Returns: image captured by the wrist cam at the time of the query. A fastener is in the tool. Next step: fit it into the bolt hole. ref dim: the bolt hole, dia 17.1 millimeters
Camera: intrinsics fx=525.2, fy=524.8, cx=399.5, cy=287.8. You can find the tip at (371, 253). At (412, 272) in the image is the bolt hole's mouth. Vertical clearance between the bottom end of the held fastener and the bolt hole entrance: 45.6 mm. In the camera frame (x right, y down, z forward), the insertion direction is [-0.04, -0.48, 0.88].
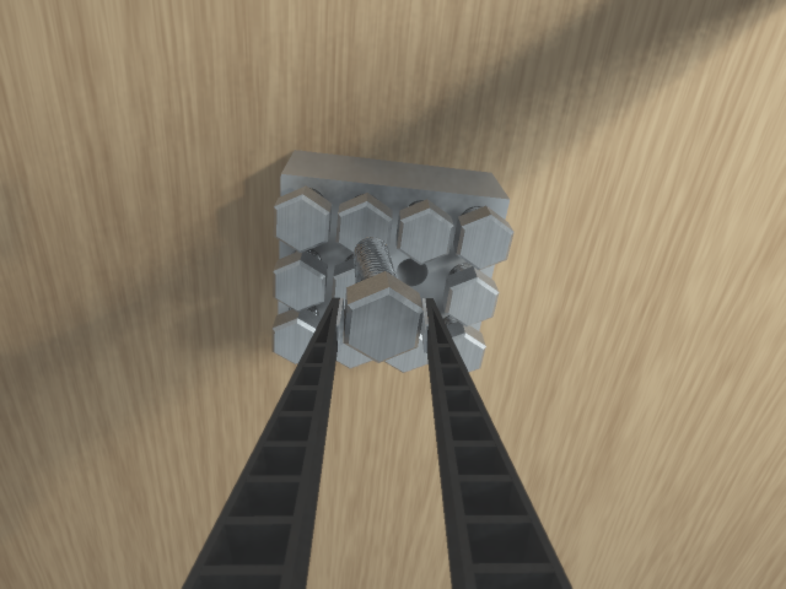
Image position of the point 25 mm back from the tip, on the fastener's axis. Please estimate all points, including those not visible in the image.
(375, 277)

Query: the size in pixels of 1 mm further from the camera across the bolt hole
1.7

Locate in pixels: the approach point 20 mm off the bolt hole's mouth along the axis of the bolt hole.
(414, 290)

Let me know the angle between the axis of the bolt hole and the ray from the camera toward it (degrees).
27°

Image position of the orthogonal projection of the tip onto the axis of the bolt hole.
(417, 316)

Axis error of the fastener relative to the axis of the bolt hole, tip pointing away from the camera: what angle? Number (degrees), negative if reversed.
2

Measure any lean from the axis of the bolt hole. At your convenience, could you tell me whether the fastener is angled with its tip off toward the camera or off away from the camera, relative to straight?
Away

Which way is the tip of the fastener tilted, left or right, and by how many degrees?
Left, 4 degrees

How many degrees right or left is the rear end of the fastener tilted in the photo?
4° right.

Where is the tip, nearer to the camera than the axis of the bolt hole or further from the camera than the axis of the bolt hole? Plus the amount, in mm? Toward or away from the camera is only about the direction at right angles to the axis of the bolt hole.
nearer, 33.6 mm

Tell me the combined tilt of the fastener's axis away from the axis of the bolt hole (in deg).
5°
